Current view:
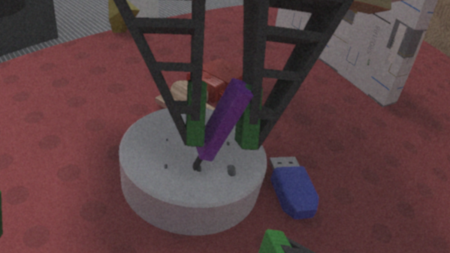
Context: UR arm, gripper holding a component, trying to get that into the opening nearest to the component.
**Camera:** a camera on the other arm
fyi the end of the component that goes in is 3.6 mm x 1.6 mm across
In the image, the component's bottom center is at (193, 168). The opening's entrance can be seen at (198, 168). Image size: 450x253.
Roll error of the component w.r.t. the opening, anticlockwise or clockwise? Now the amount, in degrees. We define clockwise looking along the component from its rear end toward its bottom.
Can't tell exactly from this view: somewhere between 3° anticlockwise and 42° anticlockwise. I'd look again from closer, or from another side.
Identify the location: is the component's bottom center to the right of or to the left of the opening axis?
Left
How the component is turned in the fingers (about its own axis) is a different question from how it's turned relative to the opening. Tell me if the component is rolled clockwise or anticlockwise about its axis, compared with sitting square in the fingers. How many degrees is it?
Hard to tell from this view: somewhere between 11° clockwise and 28° anticlockwise. I'd look again from closer, or from another side.
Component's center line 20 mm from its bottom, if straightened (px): (198, 130)
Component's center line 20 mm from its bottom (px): (215, 132)
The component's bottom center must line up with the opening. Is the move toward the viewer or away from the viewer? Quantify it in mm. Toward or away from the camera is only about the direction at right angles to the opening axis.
0.9 mm away
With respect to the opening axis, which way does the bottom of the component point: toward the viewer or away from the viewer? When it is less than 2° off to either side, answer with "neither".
Toward
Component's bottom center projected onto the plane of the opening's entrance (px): (193, 169)
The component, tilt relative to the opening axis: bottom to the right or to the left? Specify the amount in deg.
19° left
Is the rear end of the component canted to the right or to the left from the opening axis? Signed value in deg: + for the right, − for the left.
19
